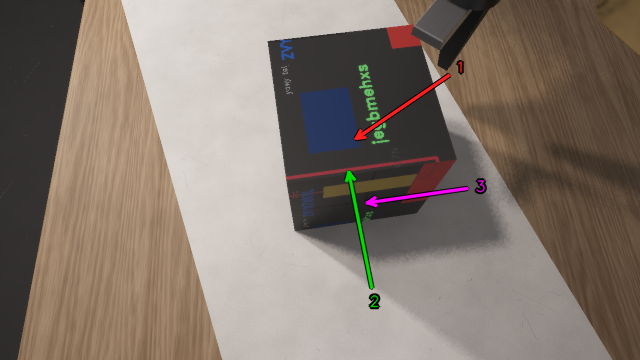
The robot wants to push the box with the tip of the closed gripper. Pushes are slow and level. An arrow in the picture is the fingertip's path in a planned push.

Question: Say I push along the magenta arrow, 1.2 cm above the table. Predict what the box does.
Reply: It slides, and turns clockwise by about 40° (seen from above).

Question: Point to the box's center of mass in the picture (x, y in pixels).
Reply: (349, 136)
